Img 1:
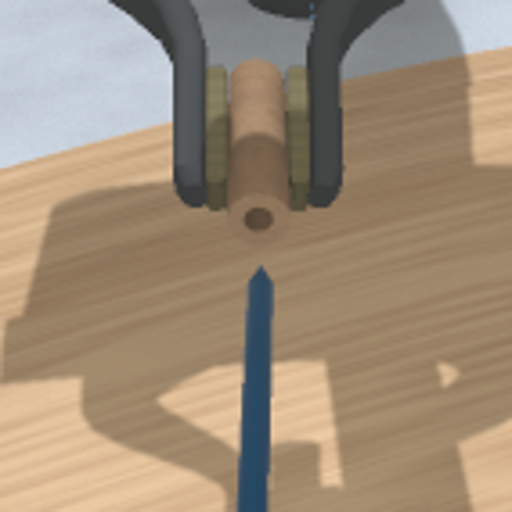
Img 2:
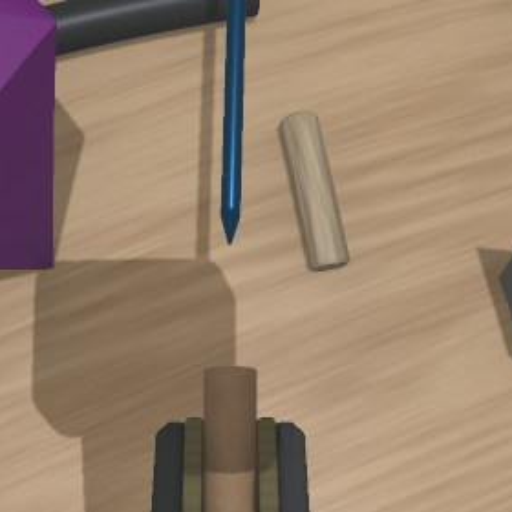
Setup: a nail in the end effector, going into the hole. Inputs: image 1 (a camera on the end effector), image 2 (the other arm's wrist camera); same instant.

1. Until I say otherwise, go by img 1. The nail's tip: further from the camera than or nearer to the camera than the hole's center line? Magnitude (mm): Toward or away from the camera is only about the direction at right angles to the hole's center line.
Nearer, 4.4 mm

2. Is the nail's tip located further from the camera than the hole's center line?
No

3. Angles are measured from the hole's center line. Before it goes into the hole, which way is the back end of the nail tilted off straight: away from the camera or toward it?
The back end is tilted 6° toward the camera.

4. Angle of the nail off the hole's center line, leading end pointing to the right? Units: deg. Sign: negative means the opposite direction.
1
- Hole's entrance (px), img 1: [258, 220]
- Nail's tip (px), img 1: [261, 267]
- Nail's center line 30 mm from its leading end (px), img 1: [254, 450]
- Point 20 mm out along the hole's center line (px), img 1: [260, 334]
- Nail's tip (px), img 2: [229, 245]
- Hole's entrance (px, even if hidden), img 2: [230, 370]
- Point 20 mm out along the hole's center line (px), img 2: [230, 219]
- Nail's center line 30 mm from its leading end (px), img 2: [235, 29]
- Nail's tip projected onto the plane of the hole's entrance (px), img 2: [229, 364]
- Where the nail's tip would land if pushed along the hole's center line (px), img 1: [259, 185]
